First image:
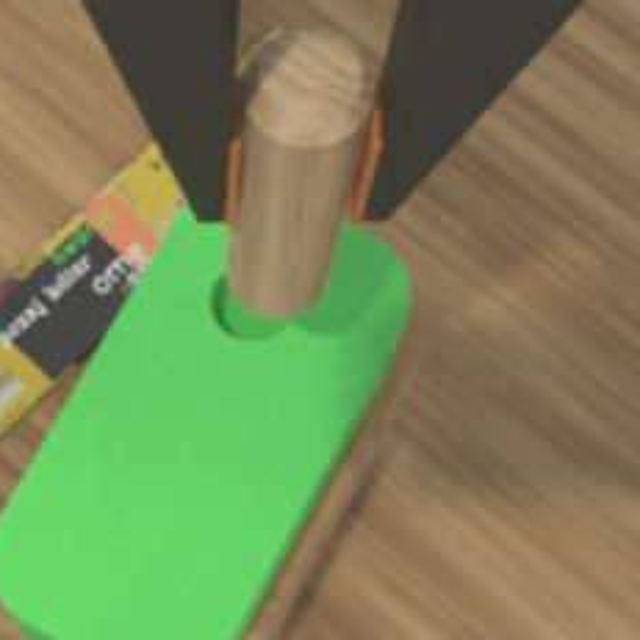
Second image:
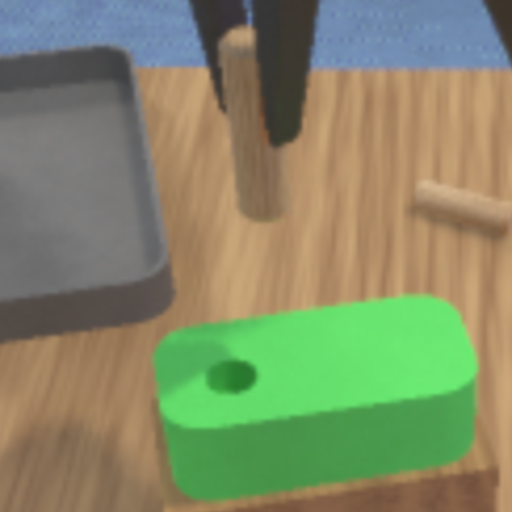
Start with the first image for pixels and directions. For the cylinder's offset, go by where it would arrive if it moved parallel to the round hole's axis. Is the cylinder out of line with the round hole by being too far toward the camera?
Yes

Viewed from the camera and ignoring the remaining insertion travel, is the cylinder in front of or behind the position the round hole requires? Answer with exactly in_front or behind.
in_front

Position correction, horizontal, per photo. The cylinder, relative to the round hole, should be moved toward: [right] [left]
Left

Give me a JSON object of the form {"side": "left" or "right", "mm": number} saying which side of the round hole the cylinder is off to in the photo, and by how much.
{"side": "right", "mm": 2.5}

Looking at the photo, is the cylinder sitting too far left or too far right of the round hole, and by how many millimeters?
Too far right, 2.5 mm
